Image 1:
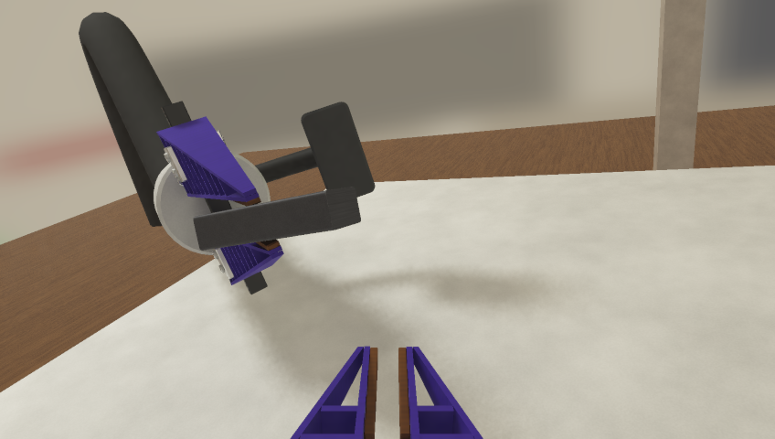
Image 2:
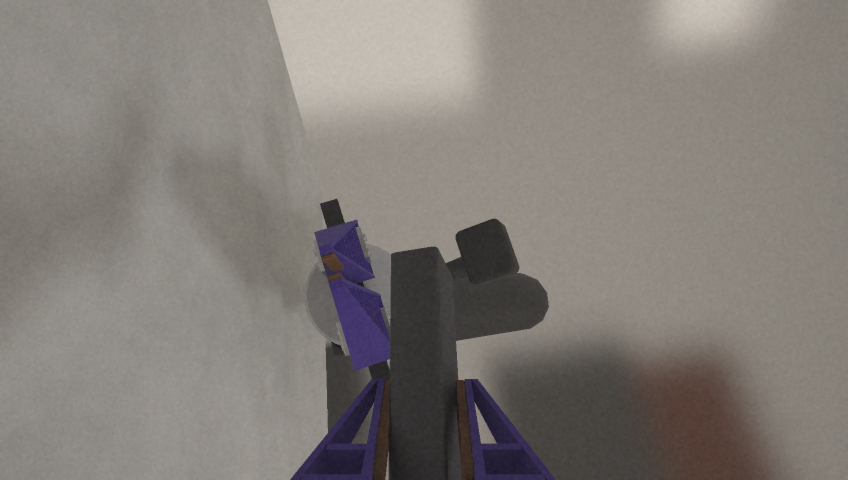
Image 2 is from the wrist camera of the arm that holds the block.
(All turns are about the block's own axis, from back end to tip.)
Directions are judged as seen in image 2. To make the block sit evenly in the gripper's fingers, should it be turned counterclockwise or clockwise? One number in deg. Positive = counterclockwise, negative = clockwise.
-15.2
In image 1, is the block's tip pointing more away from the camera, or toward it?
toward
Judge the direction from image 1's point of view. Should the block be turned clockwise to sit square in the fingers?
no
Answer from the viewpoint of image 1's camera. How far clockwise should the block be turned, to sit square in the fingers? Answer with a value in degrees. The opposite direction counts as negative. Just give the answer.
-15.2
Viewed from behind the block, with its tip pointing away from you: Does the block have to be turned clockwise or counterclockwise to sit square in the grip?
clockwise
